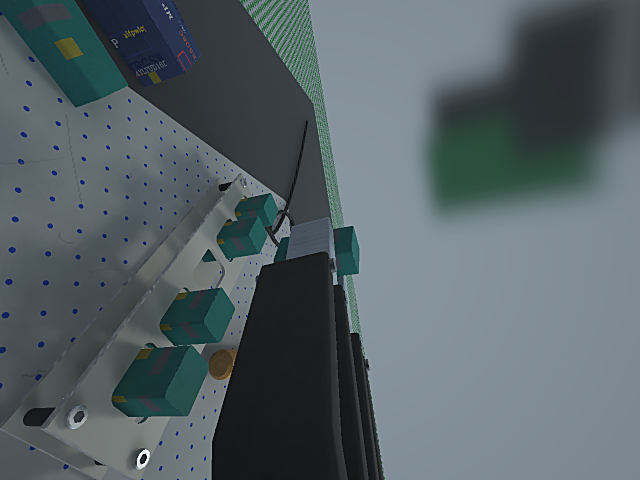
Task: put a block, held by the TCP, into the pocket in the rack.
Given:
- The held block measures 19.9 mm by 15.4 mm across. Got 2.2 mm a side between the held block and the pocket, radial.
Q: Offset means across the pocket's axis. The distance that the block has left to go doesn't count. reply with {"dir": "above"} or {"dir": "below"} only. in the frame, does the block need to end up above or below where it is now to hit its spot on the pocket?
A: {"dir": "below"}
